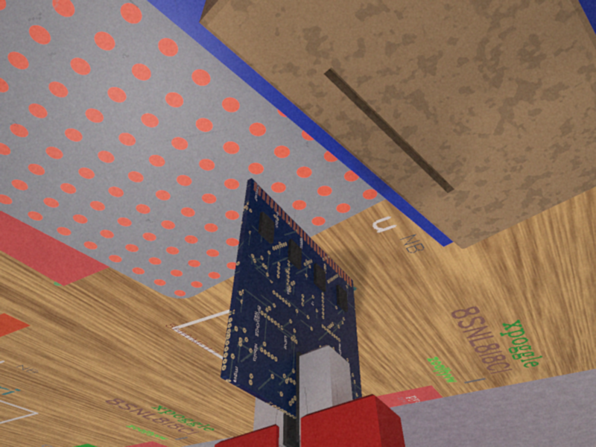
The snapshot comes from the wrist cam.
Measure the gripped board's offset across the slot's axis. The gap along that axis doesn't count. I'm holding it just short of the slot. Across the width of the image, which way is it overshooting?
To the left.
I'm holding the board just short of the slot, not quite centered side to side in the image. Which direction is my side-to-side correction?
Rightward.
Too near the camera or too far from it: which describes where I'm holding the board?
Too far from it.
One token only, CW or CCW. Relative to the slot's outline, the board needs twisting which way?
CCW
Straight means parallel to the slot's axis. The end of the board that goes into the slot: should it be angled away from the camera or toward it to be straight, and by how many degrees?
Toward the camera, 2°
